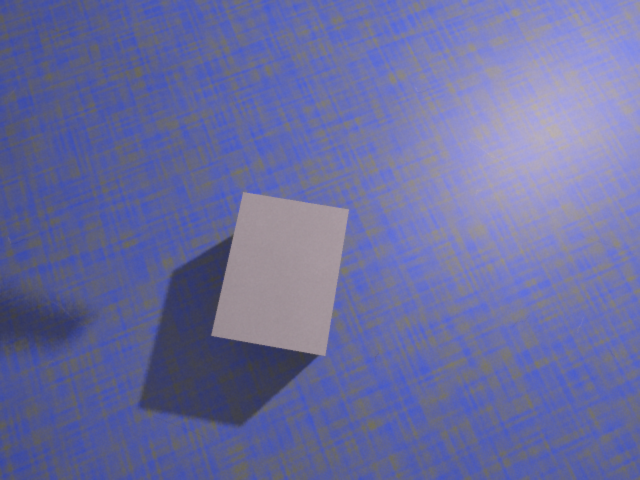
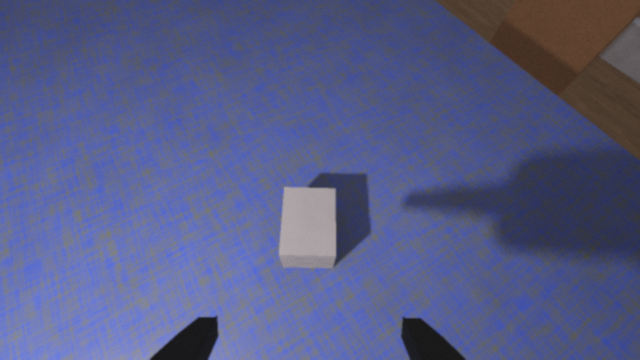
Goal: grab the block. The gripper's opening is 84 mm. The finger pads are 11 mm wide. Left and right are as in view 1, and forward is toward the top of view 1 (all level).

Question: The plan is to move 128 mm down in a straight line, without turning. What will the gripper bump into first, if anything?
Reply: Nothing
